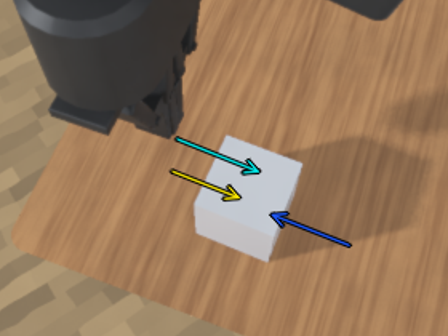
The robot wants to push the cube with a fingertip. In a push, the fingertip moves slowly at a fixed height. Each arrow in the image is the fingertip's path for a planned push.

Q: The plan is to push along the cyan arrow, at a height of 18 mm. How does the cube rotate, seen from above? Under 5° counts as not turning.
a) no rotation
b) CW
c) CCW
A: b

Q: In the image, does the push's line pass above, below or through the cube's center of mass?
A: Above it
